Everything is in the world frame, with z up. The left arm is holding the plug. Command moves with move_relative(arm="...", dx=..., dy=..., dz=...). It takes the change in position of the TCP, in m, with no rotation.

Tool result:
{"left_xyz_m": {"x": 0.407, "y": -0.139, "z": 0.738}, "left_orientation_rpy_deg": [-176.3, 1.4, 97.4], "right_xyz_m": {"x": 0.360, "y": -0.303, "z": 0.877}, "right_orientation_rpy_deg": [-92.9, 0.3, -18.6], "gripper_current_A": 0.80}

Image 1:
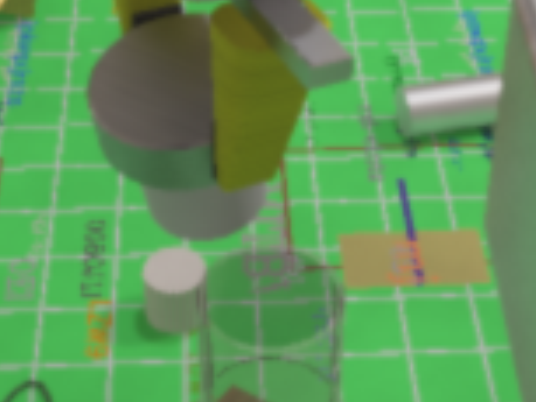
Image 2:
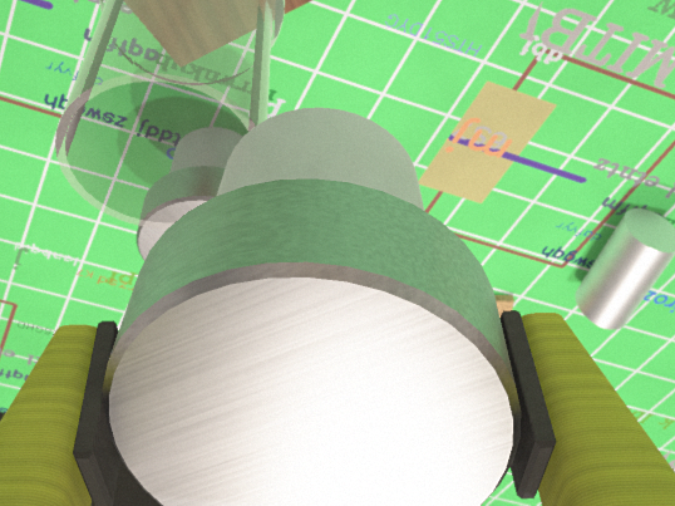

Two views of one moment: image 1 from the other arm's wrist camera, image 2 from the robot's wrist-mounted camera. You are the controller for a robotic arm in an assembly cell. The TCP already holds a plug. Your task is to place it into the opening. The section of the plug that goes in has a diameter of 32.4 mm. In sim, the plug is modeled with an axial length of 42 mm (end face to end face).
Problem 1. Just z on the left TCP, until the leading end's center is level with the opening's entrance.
move_relative(arm="left", dx=0.000, dy=0.000, dz=-0.013)
